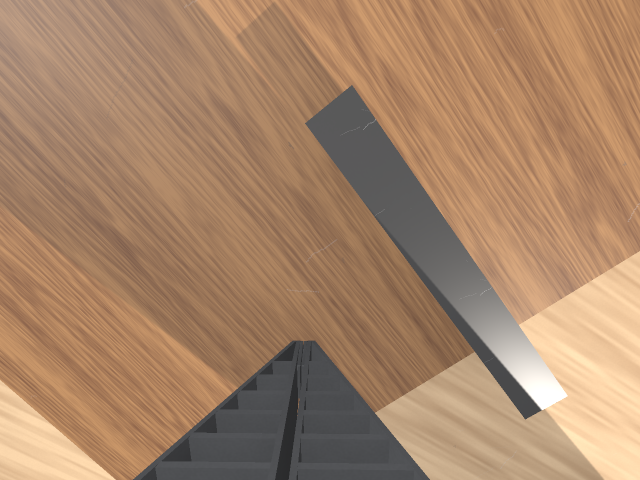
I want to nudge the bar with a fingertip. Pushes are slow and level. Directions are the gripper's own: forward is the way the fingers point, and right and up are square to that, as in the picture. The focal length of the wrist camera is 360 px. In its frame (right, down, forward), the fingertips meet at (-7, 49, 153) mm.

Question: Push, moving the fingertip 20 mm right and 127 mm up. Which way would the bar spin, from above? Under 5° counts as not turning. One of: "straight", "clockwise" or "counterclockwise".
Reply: clockwise

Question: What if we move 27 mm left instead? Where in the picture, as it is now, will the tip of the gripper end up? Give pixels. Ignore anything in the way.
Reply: (240, 355)
